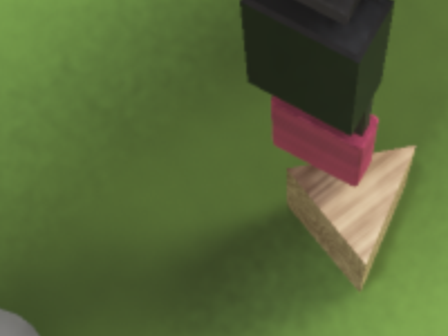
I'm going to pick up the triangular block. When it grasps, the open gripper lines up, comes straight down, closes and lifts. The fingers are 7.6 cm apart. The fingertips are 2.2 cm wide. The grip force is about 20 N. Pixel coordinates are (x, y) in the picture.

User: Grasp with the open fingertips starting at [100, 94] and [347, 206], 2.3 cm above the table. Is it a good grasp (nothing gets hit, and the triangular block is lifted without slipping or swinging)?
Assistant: No
